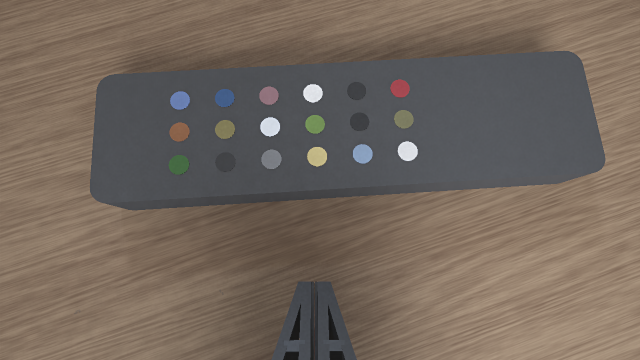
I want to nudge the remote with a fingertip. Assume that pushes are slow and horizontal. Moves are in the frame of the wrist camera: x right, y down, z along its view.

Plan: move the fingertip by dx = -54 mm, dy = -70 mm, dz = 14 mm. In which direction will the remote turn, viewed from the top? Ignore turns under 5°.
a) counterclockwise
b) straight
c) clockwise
c

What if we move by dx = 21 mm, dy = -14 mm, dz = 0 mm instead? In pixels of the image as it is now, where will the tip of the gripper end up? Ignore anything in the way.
[376, 251]

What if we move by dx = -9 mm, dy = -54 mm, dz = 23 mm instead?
[293, 142]
